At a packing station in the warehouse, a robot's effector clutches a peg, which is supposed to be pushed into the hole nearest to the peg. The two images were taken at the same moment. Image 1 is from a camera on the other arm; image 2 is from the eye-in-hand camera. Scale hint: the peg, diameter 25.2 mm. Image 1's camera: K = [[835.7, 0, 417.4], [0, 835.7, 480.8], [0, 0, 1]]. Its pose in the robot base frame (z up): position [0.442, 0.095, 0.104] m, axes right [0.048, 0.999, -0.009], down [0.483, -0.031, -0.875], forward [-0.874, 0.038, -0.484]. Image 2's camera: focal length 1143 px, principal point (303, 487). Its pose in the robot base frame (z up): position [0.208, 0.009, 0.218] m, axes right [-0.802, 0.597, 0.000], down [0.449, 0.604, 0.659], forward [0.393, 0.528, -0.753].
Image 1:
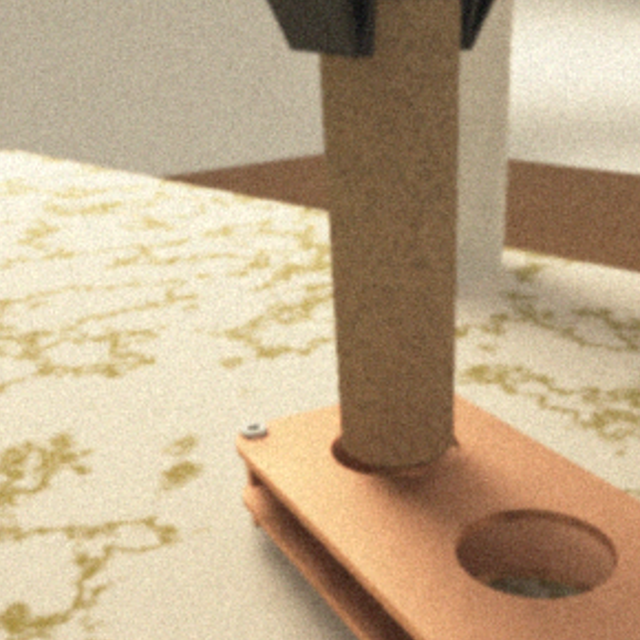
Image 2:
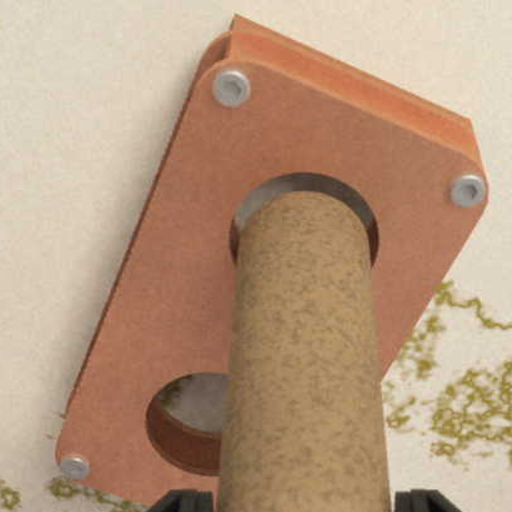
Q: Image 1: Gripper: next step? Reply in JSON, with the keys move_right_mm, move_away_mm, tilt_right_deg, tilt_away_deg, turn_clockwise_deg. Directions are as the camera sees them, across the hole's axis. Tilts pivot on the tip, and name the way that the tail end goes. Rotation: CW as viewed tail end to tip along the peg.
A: {"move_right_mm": -0.6, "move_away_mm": 0.5, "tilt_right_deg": 0, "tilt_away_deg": 0, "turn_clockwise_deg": 0}
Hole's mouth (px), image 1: (395, 446)
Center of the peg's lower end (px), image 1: (397, 446)
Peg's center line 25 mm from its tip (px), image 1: (395, 340)
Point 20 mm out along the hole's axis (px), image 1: (393, 362)
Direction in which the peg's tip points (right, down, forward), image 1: [0.01, 0.87, 0.48]
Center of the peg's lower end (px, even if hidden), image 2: (303, 246)
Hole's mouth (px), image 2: (303, 242)
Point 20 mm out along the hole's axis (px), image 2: (303, 297)
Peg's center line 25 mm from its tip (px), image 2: (303, 316)
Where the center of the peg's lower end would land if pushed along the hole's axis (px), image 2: (303, 245)
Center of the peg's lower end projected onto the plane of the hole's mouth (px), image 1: (397, 447)

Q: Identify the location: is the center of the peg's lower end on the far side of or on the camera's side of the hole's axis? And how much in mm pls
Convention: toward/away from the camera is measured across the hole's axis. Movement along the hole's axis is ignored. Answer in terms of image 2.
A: 0.7 mm to the far side
